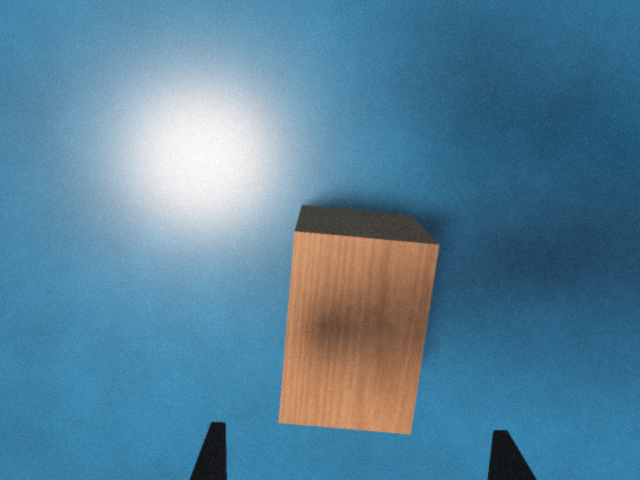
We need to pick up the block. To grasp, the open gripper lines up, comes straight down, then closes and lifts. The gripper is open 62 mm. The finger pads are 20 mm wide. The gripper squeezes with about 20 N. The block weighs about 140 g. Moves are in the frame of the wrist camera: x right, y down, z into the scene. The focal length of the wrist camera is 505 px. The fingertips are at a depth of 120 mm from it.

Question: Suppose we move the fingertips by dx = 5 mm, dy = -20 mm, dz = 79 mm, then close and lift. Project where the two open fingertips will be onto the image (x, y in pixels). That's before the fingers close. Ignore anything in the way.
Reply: [276, 322] and [433, 326]

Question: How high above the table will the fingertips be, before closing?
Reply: 46 mm

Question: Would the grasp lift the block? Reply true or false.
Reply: true

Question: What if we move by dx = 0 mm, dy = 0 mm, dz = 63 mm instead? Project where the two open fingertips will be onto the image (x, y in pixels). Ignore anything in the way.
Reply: [258, 384] and [430, 388]

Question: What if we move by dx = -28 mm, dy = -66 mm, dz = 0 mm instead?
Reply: [109, 180] and [370, 187]
